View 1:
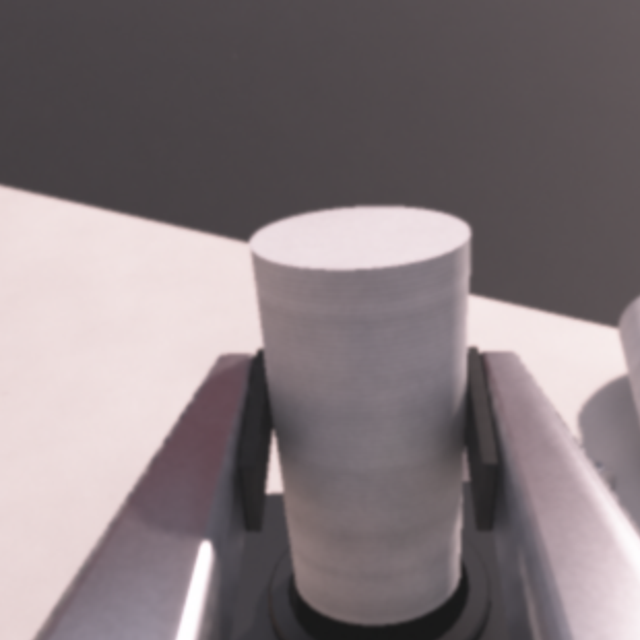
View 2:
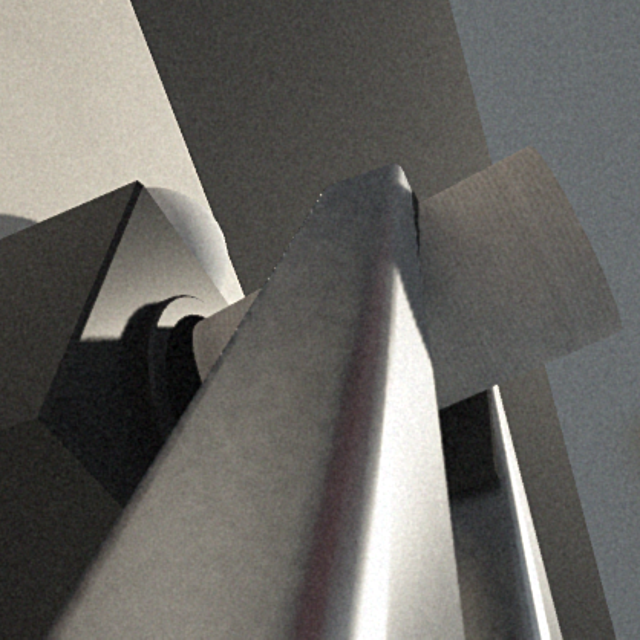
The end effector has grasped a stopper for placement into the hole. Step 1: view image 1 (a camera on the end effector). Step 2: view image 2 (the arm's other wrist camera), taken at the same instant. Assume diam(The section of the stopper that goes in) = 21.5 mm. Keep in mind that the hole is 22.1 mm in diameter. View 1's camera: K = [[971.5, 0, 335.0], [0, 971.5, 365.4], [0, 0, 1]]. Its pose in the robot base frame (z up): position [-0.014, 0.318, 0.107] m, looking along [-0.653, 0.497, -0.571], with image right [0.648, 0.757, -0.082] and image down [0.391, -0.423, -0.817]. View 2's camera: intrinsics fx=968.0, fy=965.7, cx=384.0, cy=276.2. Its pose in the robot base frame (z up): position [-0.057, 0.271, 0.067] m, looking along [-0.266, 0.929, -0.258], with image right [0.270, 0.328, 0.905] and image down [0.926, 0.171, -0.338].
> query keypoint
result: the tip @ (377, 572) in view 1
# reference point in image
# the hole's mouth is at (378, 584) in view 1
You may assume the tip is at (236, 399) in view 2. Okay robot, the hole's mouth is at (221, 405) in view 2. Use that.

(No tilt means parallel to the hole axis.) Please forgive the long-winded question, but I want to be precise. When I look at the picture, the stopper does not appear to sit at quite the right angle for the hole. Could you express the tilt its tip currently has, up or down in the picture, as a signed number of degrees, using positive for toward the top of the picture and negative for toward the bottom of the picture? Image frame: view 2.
-6°

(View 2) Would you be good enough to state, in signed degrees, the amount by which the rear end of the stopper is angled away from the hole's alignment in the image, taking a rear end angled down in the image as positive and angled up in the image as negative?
-6°
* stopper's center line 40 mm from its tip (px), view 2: (557, 246)

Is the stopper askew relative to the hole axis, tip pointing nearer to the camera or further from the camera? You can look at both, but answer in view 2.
nearer
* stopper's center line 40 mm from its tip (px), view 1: (360, 253)
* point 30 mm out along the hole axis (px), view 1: (361, 386)
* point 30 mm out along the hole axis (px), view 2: (463, 319)
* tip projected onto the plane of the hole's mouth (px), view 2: (220, 405)
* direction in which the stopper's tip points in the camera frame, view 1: [0.06, 0.92, 0.40]
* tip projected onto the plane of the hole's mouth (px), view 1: (378, 584)
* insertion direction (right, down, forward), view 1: [0.08, 0.82, 0.57]
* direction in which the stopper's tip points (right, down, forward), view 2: [-0.90, 0.43, 0.08]
